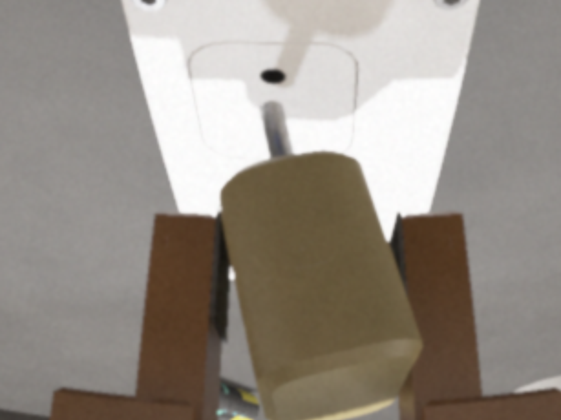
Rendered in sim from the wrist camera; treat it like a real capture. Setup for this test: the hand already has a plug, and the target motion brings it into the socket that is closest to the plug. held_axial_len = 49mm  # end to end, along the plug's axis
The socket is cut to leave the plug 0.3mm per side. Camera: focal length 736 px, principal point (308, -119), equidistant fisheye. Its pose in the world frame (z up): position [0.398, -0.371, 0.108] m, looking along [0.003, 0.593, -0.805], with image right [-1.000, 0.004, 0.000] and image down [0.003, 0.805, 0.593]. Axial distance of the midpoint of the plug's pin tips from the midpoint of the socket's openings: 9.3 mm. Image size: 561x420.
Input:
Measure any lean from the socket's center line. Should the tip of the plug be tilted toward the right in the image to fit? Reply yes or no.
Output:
yes
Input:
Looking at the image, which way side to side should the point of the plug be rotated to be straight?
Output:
Right
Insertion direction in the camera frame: [0.00, -0.59, 0.80]
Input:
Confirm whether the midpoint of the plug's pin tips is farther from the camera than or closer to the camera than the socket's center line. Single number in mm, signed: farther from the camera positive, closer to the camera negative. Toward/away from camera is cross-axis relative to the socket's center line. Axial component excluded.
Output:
-4
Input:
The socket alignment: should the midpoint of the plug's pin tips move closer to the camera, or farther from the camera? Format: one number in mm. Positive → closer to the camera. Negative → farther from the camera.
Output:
-4
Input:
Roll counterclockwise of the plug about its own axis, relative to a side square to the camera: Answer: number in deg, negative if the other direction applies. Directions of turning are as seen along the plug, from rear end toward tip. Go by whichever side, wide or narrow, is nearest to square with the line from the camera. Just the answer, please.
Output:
-5
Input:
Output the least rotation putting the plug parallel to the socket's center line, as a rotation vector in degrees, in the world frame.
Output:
[1, 13, 0]
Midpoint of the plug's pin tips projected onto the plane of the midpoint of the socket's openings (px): (273, 95)
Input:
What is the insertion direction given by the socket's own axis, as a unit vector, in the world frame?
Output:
[0.00, 0.00, -1.00]
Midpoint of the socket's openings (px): (274, 107)
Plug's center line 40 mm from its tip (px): (325, 344)
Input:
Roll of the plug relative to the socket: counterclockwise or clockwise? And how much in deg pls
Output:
0°
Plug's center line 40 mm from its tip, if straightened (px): (264, 350)
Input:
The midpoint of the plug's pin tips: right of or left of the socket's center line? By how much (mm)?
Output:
0 mm
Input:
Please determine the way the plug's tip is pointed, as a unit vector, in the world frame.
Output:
[0.23, -0.01, -0.97]
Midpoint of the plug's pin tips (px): (271, 136)
